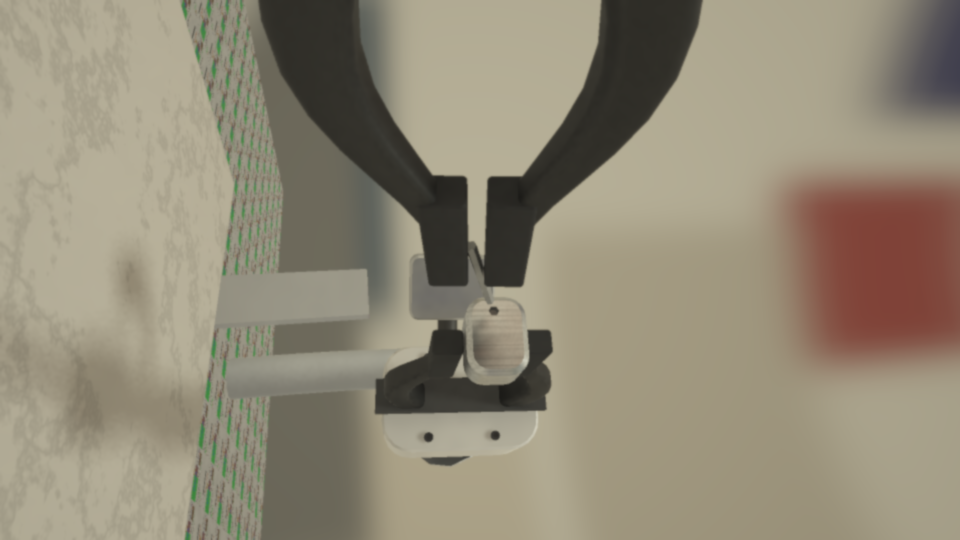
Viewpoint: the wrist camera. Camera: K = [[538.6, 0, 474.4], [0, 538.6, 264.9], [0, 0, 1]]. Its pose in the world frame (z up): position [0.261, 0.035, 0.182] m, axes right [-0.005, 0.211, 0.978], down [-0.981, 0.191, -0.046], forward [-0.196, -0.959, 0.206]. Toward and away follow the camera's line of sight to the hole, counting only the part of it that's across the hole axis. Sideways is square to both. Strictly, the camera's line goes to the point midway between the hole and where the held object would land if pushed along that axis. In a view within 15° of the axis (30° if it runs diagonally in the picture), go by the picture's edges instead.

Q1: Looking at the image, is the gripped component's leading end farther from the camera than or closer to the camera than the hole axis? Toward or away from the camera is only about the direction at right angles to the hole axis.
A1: closer
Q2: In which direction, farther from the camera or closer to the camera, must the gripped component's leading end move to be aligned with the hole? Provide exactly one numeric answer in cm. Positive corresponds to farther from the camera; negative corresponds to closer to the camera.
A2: 0.1
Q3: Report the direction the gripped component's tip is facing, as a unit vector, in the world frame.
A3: [-0.57, -0.76, 0.31]
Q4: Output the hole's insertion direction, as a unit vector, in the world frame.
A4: [-0.57, -0.82, 0.06]
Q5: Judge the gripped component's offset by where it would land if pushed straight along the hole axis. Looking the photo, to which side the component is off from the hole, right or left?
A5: Left
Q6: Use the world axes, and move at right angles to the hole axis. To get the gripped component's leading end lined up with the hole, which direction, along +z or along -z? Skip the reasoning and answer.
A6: +z
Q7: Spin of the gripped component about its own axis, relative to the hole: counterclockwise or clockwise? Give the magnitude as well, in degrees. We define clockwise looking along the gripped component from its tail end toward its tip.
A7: Hard to tell from this view: probably between 19° clockwise and 9° counterclockwise. I'd look again from closer, or from another side.
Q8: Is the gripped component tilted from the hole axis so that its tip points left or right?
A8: right
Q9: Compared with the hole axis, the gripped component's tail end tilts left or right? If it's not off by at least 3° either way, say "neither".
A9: left
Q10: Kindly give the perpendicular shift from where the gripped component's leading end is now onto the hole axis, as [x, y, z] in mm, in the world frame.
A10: [-0.1, 0.3, 2.6]
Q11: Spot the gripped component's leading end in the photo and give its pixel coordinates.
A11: [489, 300]
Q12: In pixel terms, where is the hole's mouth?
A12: [493, 310]
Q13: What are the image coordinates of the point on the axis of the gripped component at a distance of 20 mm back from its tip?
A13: [481, 276]
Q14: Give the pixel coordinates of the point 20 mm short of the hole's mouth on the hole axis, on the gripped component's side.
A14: [503, 289]
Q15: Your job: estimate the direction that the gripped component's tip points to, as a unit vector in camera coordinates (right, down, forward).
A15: [0.14, 0.40, 0.91]
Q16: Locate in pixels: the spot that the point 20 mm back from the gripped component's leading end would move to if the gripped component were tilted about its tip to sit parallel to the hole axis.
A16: [499, 276]
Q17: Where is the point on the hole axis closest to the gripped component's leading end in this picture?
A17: [498, 300]
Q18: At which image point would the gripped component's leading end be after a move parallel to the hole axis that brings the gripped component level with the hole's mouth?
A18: [485, 310]
